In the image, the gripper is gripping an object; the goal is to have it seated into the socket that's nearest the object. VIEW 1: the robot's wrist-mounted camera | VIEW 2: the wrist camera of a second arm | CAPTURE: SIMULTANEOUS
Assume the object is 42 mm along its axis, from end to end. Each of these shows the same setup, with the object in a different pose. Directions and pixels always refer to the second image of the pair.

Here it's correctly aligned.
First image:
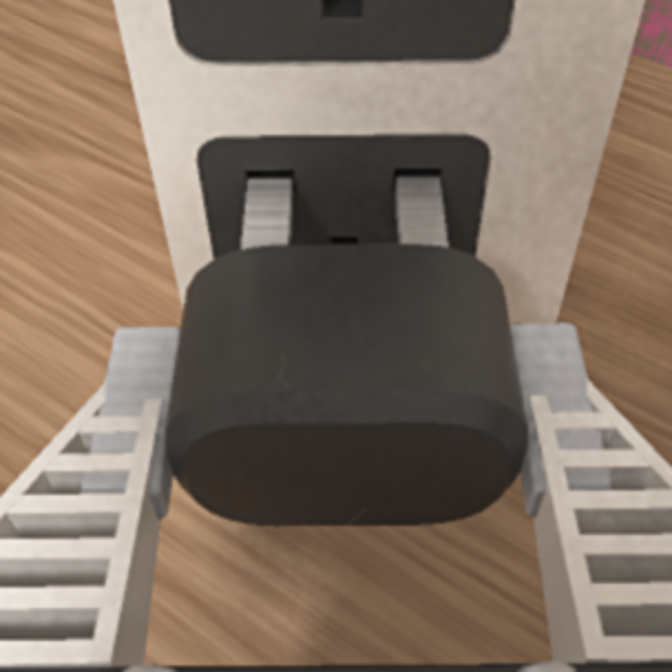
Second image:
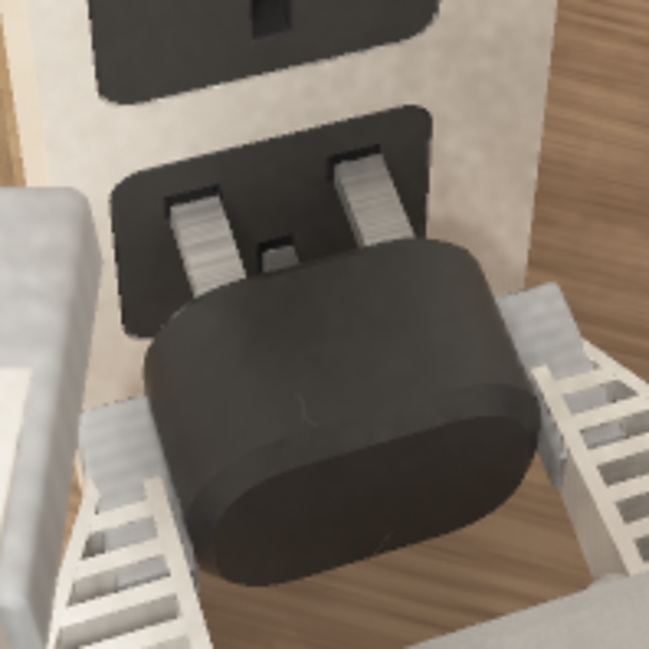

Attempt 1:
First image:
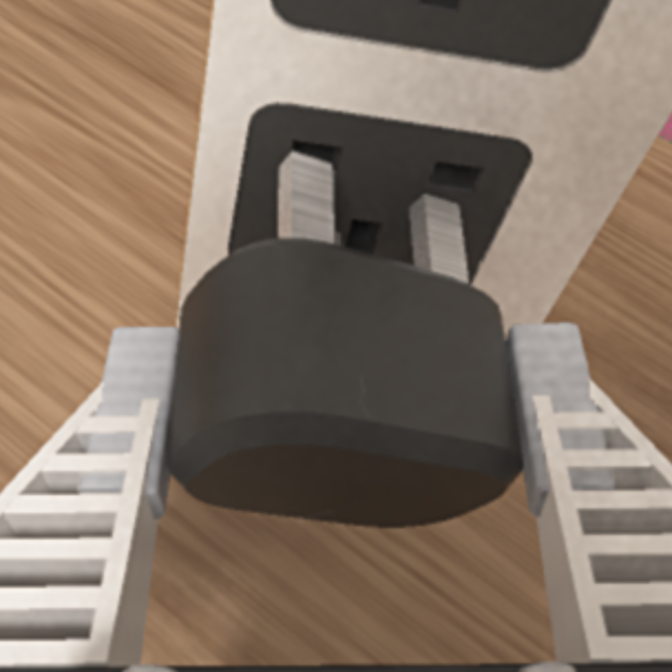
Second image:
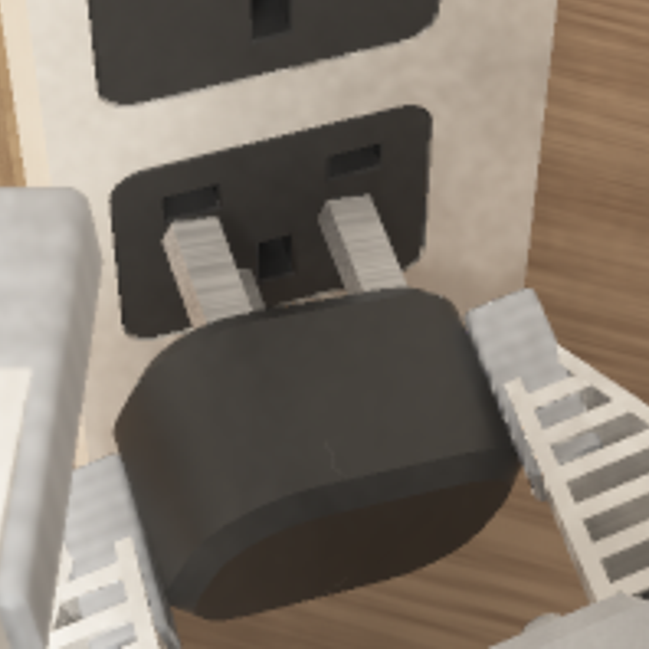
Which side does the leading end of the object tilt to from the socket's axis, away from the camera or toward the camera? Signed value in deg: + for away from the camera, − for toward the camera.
-9
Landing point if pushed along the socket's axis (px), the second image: [235, 229]
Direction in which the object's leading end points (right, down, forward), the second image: [-0.38, -0.76, 0.53]

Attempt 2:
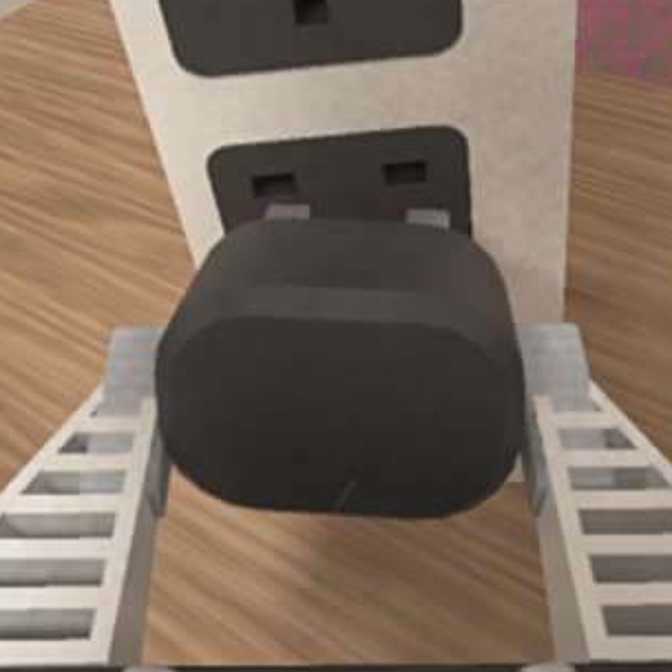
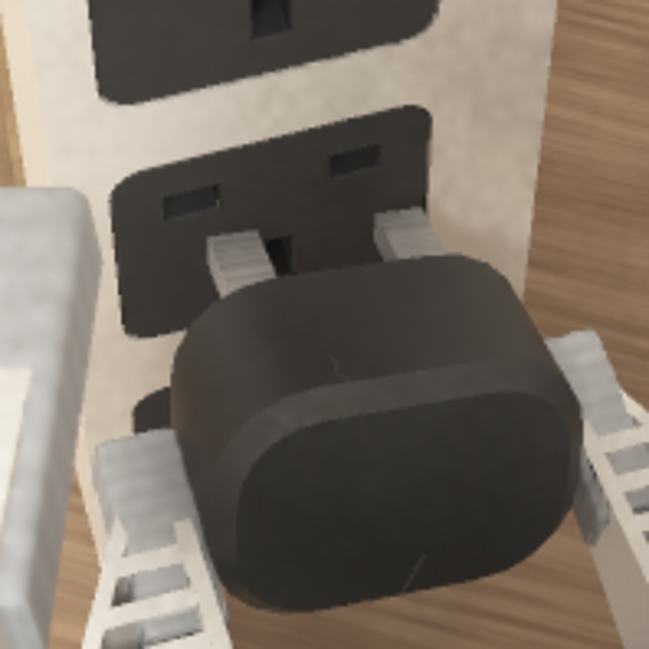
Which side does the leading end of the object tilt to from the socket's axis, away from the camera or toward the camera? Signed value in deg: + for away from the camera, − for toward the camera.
20
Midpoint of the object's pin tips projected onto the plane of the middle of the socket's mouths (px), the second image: [288, 226]
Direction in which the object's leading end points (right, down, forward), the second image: [-0.32, -0.39, 0.86]
